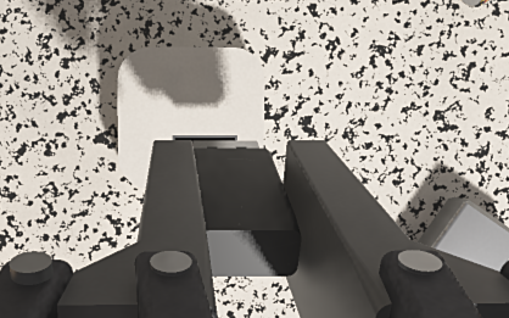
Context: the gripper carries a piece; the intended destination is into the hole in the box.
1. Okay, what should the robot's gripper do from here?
Swing the piece's tail end 22° toward the top of the picture, pivoting on its tip. Shift the piece 3.4 mm to the left. Then push it straight in.
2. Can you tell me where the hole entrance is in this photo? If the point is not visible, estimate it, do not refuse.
(204, 148)
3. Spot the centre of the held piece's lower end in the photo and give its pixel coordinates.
(224, 149)
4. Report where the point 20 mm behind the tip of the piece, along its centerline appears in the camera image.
(234, 191)
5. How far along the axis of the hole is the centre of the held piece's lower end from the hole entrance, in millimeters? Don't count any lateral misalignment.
Unclear from nearly end-on: probably 3 to 19 mm. A look from the side would settle it.
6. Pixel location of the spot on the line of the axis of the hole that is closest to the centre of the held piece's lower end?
(209, 149)
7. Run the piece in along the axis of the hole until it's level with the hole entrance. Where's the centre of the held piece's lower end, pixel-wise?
(219, 148)
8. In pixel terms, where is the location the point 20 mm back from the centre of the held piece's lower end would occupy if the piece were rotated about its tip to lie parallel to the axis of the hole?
(236, 153)
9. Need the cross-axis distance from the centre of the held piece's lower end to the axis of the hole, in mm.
3.4 mm
